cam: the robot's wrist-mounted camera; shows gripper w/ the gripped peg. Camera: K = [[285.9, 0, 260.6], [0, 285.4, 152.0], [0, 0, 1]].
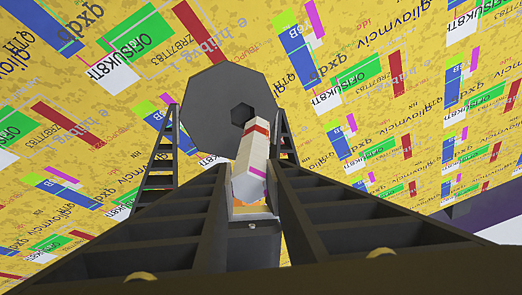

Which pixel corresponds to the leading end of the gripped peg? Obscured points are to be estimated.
(258, 128)
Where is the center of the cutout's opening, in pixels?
(242, 116)
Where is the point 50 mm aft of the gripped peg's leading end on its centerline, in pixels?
(251, 170)
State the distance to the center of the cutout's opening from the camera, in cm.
18.9 cm
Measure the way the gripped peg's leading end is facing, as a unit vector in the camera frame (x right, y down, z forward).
[0.05, -0.44, 0.90]
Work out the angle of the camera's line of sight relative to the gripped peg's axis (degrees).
22°
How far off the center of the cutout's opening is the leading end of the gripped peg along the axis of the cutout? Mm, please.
Hard to tell from nearly end-on: roughly 10 to 30 mm. A side view would help.
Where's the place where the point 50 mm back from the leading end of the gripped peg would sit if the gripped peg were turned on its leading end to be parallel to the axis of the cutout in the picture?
(285, 153)
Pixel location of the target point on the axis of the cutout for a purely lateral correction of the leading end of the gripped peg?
(250, 122)
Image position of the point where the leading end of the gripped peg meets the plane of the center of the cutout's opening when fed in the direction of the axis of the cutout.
(249, 120)
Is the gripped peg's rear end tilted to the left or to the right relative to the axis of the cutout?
Left
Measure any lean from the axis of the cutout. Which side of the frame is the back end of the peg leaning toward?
Left
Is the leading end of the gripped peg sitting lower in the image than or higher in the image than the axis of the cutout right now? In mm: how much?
Lower, 3.4 mm
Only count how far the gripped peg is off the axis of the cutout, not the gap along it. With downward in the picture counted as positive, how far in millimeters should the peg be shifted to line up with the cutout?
-3.4 mm
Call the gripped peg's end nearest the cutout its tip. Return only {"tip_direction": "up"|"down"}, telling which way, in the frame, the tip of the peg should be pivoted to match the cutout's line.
{"tip_direction": "down"}
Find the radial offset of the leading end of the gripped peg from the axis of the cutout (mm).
5.8 mm
